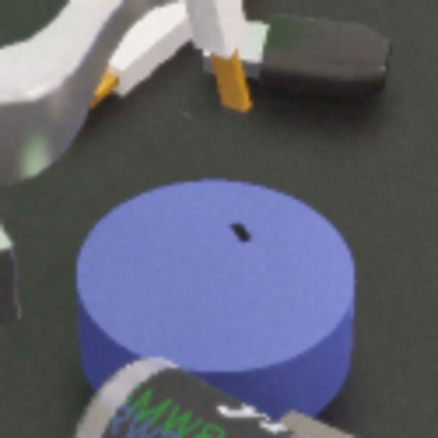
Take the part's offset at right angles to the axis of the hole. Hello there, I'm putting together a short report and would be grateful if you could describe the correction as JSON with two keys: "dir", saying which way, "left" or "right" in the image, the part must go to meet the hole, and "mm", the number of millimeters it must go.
{"dir": "right", "mm": 1}
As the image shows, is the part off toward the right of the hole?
No
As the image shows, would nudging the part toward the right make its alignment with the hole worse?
No
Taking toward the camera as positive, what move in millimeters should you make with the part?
3 mm
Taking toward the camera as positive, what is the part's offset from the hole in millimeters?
-3 mm
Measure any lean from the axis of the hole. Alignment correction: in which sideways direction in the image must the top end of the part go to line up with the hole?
Right
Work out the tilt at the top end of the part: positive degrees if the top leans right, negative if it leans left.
-10°
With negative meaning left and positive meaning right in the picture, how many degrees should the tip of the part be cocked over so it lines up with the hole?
-10°
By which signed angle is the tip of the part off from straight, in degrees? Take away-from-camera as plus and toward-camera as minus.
+6°
